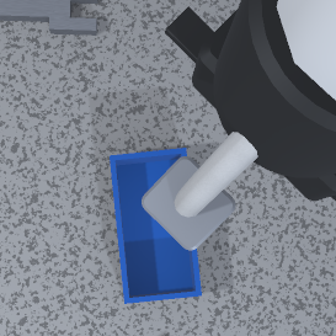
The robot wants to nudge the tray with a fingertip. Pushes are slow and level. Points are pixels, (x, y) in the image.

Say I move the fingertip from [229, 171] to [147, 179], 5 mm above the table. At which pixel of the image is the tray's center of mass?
[154, 226]

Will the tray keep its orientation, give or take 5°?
No
